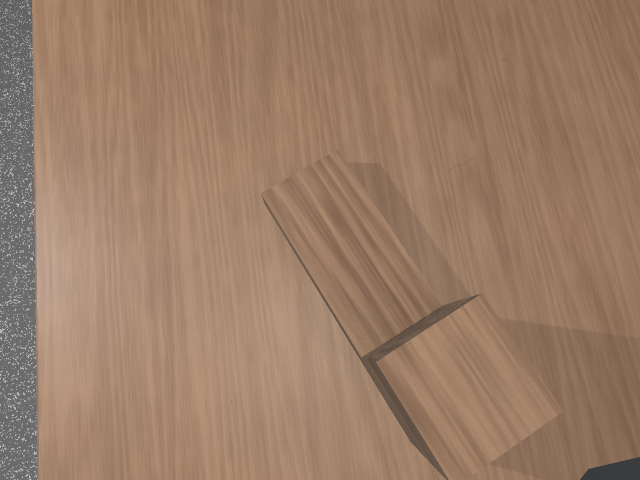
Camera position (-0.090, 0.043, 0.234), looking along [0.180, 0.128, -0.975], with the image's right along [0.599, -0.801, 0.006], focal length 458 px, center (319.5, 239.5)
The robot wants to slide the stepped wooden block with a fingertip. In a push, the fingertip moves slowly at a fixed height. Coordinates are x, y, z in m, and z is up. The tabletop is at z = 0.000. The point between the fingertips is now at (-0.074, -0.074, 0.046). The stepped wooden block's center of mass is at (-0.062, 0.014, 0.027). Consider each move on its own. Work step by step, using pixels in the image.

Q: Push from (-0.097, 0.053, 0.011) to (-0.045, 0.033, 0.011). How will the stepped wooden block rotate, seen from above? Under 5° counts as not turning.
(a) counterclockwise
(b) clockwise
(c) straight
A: Center of mass: (406, 331)
Path: (291, 342) to (390, 280)
Looking along the push, its line passes 0.023 m left of the center of mass.
Pushing on the left turns it clockwise.
Answer: b

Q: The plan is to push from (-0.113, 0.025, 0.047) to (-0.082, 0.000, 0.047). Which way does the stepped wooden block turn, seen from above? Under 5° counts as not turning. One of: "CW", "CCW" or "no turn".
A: Center of mass: (406, 331)
Path: (319, 422) to (417, 393)
Looking along the push, its line passes 0.023 m right of the center of mass.
Pushing on the right turns it counterclockwise.
Answer: CCW
